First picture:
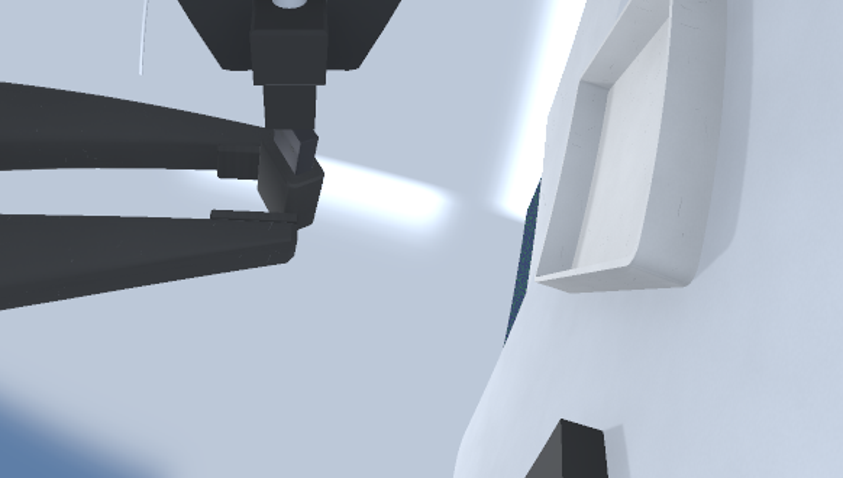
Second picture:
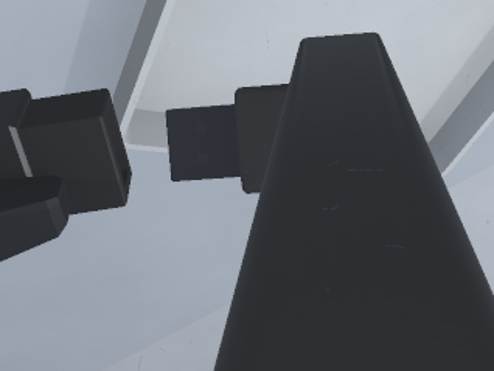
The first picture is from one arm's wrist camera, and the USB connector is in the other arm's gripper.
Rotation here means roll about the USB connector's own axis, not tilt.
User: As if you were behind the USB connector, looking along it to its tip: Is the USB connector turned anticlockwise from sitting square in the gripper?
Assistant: no

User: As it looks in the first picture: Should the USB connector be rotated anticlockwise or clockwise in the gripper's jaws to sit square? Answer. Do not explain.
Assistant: clockwise
